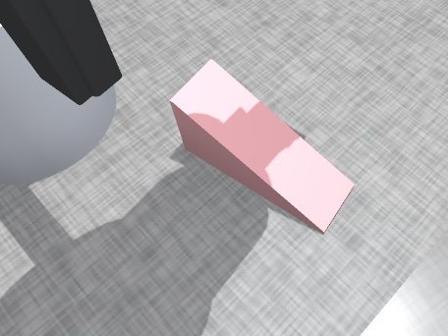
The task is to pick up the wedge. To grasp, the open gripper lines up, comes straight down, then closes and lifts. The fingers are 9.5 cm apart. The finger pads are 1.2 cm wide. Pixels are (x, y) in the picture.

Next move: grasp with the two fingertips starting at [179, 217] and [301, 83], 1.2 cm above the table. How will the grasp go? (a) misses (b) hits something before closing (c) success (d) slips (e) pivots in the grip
c
